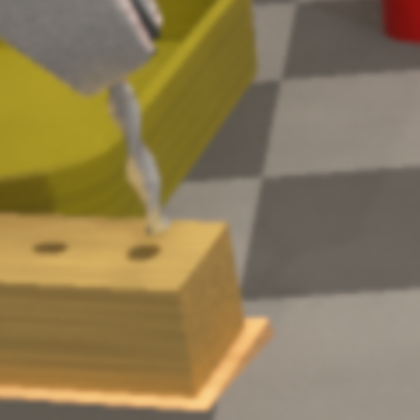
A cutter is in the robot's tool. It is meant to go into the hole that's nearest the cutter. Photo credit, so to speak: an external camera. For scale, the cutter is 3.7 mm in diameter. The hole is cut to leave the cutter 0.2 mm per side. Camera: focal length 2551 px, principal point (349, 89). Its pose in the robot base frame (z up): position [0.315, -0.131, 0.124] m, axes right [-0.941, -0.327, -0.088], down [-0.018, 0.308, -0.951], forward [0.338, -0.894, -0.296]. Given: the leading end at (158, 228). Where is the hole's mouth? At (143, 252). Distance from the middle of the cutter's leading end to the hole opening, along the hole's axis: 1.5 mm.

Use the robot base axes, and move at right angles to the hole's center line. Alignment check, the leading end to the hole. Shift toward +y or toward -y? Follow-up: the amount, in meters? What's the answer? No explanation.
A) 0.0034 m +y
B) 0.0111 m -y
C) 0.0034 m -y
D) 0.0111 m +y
A

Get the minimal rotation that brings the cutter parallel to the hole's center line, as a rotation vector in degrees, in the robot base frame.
[6, -3, 0]

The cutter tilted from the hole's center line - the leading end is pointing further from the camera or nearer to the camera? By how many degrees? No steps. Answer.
4° further

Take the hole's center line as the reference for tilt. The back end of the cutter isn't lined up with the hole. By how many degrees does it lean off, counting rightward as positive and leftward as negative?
-5°

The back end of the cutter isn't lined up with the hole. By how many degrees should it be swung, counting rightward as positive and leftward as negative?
+5°

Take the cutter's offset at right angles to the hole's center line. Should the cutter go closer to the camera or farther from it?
Closer

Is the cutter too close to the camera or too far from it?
Too far

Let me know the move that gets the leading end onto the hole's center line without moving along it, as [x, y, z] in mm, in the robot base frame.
[0.9, 3.4, -0.4]

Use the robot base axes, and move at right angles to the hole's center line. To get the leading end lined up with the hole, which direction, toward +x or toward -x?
+x
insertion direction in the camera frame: [0.13, 0.90, 0.41]
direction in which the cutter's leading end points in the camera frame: [0.21, 0.85, 0.48]
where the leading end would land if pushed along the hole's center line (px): (160, 239)
